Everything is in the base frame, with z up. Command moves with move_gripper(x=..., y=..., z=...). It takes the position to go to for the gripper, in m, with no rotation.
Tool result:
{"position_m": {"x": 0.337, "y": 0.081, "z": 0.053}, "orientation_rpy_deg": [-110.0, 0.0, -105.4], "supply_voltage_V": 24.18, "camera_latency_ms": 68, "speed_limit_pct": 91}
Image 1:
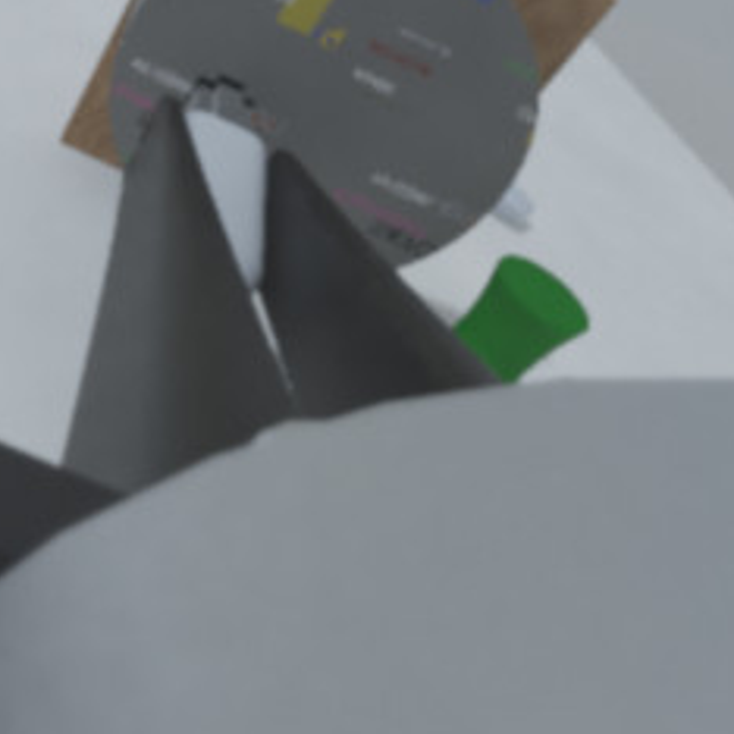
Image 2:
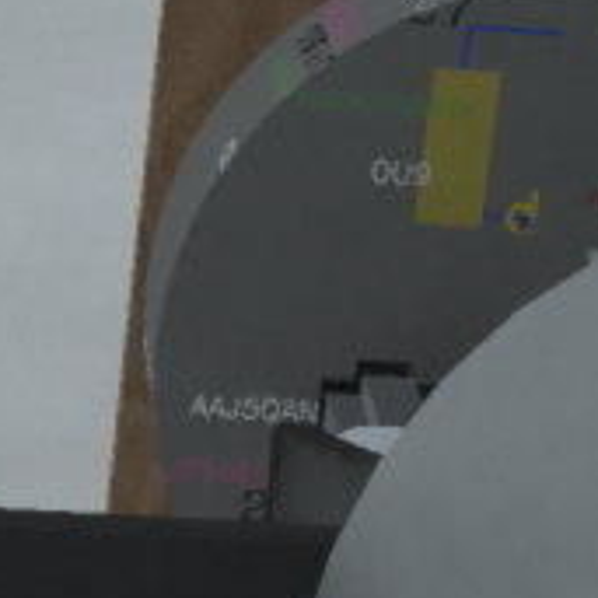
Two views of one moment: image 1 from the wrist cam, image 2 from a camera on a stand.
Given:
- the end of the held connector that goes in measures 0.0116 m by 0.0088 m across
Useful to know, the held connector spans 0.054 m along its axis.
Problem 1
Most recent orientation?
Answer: [-110.0, 0.0, -105.4]
